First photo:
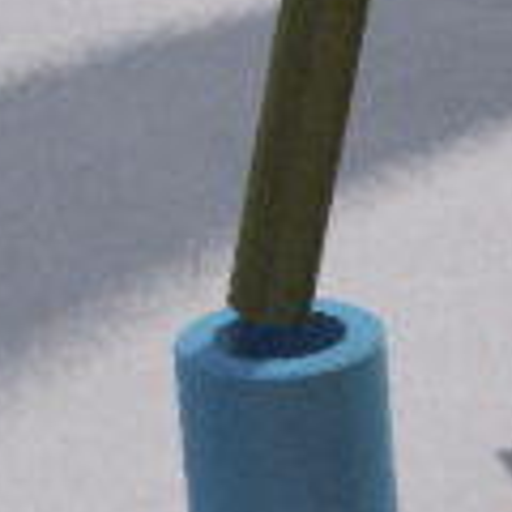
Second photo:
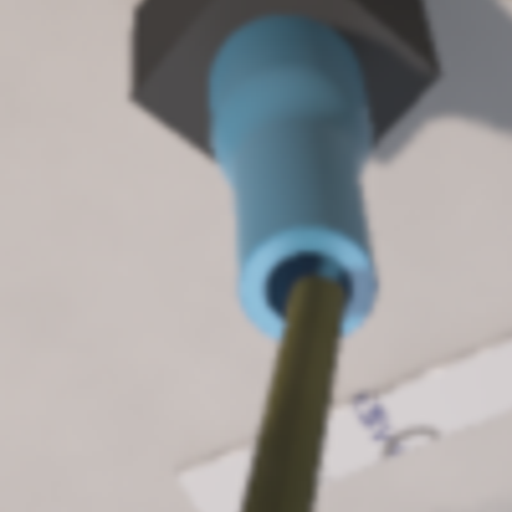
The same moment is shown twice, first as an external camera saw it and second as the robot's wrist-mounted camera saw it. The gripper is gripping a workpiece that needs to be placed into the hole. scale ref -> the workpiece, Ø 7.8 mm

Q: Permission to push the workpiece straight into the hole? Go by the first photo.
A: No. Tilt the workpiece's rear end 13.9 degrees left, pivoting on its tip. Then push it straight in.

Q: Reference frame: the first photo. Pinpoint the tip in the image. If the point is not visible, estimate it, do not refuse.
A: (268, 307)

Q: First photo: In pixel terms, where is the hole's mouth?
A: (279, 334)

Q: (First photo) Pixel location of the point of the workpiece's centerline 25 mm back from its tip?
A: (316, 48)

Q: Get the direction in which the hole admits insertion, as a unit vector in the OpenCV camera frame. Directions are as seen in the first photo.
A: [0.05, 0.93, 0.36]

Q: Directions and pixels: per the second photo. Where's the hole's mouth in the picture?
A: (308, 290)

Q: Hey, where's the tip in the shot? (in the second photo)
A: (318, 302)

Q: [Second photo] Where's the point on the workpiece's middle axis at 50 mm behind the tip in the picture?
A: (285, 467)

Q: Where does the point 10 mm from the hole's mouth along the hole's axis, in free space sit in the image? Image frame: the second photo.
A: (313, 331)

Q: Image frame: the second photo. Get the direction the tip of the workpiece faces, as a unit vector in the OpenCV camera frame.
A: [0.00, -0.53, 0.85]

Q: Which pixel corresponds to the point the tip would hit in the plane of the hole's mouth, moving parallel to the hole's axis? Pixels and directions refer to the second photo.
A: (316, 290)

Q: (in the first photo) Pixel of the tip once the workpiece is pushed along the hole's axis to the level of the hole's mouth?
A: (271, 338)
